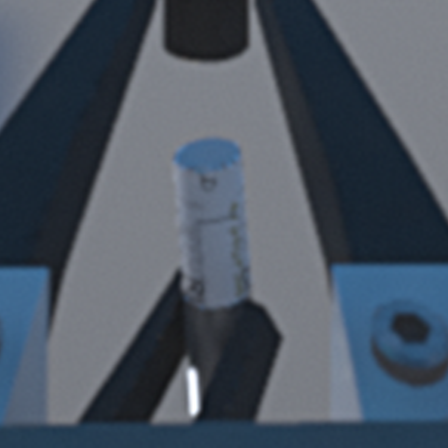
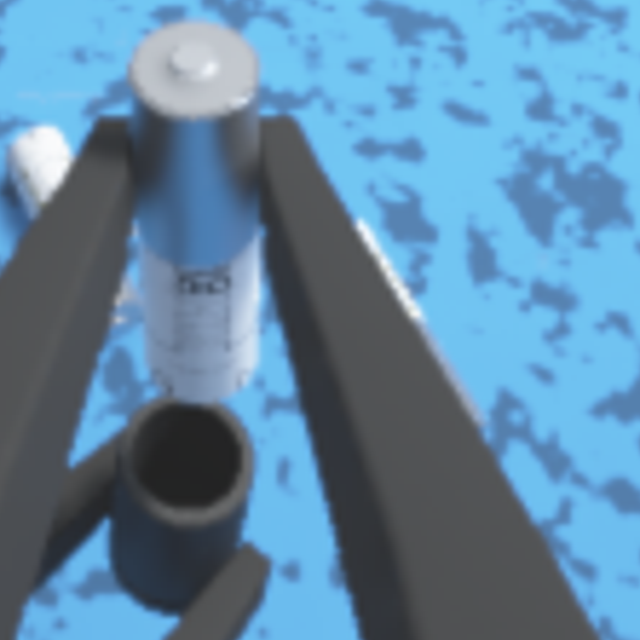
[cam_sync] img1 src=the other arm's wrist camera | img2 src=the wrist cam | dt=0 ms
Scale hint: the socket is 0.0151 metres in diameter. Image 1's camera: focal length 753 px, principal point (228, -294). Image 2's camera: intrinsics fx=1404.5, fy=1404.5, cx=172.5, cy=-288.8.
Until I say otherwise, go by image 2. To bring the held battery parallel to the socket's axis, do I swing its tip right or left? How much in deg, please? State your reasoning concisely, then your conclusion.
Tip at (200, 351)
50 mm back along its center line: (194, 65)
If it were straight, that would be at (245, 66)
The difference has a component of 50.7 px left
At about 9.38 px/mm, that's 50.7 / 9.38 = 5.4 mm
Its tail end leans asin(5.4 / 50) = 6° that way, so its tip points right
So: left, 6°
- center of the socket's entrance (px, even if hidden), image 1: (206, 44)
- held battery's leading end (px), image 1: (207, 152)
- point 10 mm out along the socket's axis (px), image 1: (206, 92)
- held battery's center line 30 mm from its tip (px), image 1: (218, 305)
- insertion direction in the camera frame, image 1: [0.00, -1.00, 0.02]
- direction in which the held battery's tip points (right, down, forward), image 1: [-0.08, -0.99, 0.10]
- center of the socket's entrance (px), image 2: (186, 454)
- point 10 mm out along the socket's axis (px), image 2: (193, 410)
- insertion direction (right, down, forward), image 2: [-0.09, 0.85, 0.52]
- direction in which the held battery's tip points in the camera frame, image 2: [0.02, 0.85, 0.52]
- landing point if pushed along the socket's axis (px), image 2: (184, 453)
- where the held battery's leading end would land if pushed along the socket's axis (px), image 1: (207, 45)
